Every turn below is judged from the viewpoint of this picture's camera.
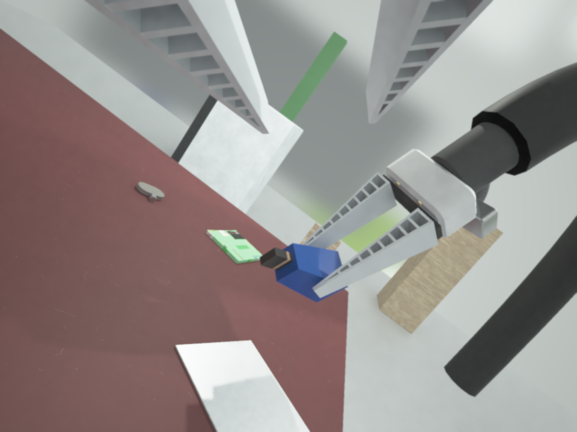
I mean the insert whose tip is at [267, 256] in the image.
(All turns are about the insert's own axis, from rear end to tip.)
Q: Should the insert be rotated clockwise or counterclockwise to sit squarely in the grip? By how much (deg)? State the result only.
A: 19° counterclockwise
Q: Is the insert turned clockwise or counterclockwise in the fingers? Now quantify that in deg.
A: 19° clockwise
